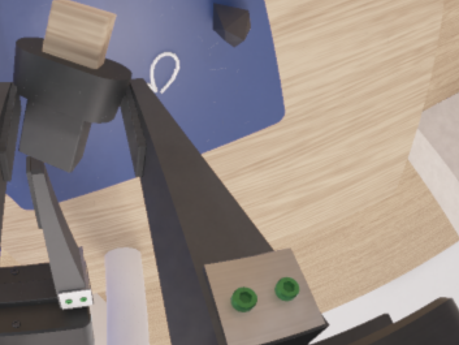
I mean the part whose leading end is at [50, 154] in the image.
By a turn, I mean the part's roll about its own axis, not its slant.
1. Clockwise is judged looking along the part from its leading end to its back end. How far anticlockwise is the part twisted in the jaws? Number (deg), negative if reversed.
23
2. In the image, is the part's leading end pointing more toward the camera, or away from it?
away
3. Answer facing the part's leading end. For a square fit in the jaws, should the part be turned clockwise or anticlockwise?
clockwise
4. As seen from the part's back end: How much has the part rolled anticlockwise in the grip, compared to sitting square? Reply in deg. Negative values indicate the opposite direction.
-23
